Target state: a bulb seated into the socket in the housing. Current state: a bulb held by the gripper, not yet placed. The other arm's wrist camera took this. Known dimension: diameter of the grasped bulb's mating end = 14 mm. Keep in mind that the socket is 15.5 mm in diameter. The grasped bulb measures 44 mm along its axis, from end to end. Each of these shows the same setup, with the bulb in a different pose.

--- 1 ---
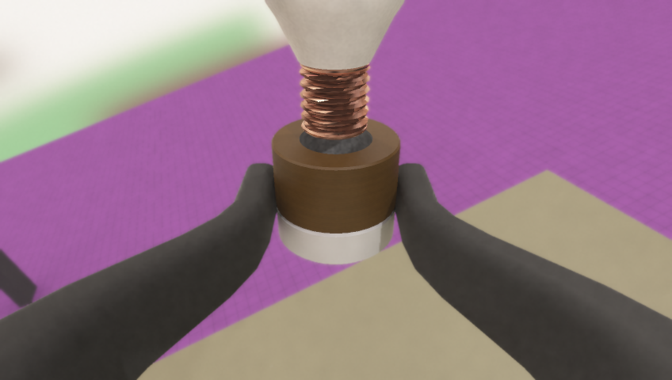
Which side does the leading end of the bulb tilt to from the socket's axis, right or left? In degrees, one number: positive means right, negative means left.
0

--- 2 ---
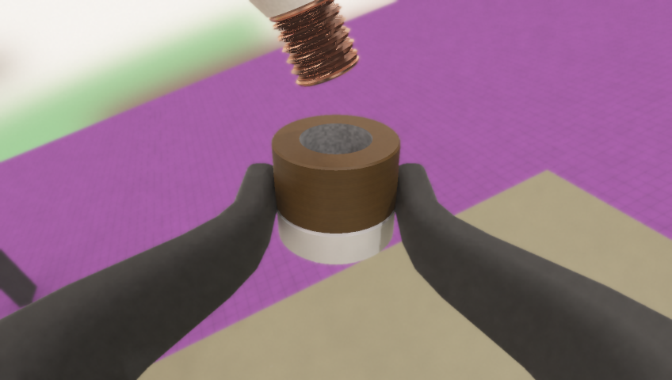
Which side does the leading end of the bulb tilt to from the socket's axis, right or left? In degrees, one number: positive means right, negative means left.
+21
